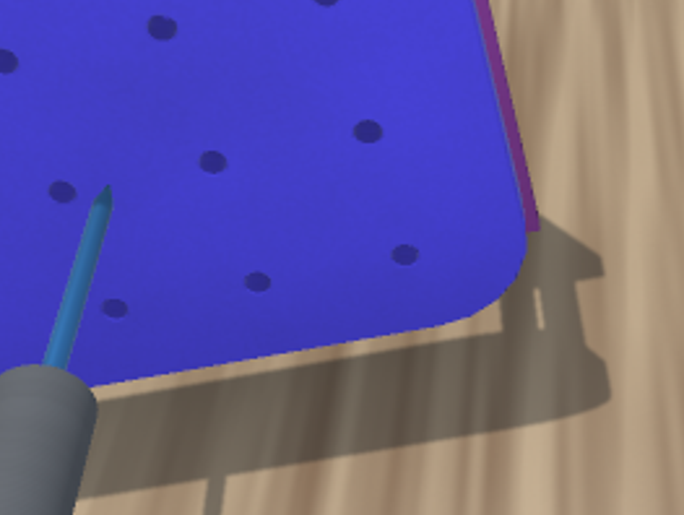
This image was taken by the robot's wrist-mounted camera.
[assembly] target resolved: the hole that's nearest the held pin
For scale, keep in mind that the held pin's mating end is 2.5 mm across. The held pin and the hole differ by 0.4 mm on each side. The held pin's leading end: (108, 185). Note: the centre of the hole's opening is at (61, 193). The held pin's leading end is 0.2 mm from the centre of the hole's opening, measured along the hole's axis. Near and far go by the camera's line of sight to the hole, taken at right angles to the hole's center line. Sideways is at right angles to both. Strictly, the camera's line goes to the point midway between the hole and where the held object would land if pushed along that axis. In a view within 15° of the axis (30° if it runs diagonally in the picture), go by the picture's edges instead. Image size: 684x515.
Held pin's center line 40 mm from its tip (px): (34, 432)
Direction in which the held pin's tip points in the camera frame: [0.01, -0.51, 0.86]
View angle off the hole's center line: 39°
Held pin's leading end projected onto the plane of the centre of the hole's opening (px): (109, 184)
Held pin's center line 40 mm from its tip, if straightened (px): (34, 432)

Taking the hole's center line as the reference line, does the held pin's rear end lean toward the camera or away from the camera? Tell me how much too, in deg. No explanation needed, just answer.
0°

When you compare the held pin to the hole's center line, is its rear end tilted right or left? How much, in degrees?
0°

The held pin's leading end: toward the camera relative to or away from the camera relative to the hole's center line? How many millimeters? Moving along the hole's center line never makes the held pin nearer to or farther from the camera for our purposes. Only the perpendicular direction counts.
Toward, 3 mm

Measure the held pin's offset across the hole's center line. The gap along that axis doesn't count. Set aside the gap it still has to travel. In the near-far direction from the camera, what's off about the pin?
It's too near the camera.
